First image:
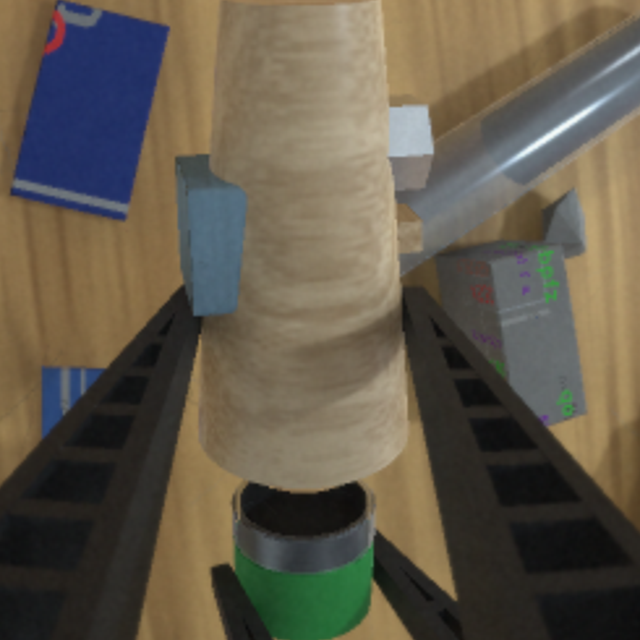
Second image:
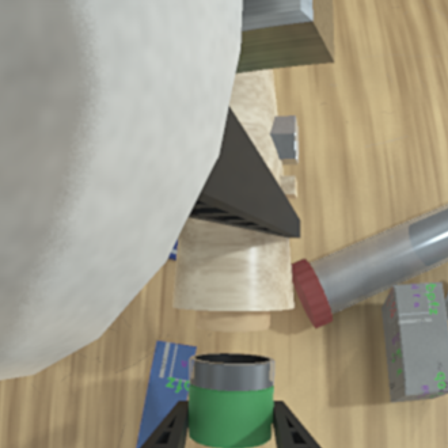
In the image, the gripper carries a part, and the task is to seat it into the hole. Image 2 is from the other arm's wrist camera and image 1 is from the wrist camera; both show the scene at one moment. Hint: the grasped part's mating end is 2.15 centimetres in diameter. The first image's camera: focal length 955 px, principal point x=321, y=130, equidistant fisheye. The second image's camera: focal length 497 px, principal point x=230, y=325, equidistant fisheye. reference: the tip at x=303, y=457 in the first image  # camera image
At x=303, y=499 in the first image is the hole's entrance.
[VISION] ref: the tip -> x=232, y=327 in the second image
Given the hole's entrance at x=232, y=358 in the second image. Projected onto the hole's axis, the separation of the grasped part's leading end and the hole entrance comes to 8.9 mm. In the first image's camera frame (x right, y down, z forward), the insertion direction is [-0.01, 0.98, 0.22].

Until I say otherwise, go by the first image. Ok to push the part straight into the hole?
Yes. It's lined up and straight, so slide it straight in.

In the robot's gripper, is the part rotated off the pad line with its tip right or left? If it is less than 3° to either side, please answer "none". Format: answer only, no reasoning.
none
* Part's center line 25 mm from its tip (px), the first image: x=302, y=327
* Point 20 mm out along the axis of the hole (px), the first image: x=303, y=400
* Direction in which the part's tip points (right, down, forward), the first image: [0.00, 0.97, 0.25]
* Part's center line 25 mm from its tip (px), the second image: x=233, y=241
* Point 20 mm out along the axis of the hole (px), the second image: x=234, y=289
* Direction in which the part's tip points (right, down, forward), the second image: [-0.01, 0.99, 0.10]
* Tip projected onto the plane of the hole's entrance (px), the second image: x=232, y=358
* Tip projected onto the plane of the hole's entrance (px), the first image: x=303, y=499
